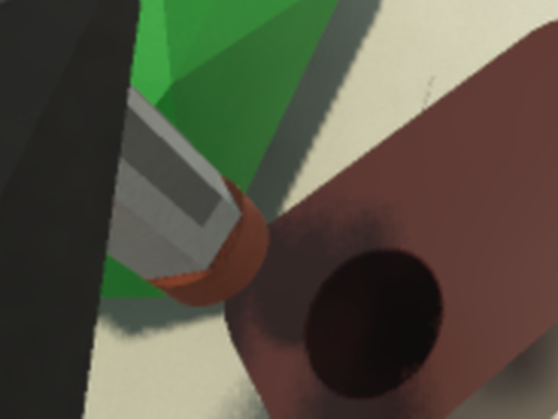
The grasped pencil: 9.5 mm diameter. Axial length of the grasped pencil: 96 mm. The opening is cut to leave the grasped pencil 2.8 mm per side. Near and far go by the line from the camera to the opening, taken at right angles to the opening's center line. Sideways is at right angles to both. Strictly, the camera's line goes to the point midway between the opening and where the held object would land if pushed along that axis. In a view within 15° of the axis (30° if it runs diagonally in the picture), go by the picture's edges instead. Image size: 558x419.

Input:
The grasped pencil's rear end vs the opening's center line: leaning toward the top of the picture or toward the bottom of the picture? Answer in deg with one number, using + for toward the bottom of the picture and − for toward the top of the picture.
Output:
-4

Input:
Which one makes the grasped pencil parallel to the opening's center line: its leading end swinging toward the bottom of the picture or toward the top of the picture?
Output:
Up

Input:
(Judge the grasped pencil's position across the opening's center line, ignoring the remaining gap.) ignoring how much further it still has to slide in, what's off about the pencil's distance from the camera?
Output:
it's too far

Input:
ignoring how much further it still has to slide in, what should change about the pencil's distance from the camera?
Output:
make it closer

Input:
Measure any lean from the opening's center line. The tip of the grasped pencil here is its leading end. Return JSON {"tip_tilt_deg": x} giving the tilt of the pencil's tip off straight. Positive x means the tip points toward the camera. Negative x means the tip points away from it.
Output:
{"tip_tilt_deg": -2}

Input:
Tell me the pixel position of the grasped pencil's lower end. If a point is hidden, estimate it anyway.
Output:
(217, 253)

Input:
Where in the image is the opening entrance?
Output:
(373, 321)

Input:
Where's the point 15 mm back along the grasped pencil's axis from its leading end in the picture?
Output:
(161, 206)

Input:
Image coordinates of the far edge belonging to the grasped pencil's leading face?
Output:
(184, 235)

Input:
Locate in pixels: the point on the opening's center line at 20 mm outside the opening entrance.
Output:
(317, 289)

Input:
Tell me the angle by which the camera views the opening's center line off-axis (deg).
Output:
19

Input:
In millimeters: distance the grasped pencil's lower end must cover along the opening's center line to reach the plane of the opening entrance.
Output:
30 mm

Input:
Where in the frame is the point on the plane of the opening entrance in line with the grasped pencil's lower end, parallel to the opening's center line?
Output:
(320, 307)
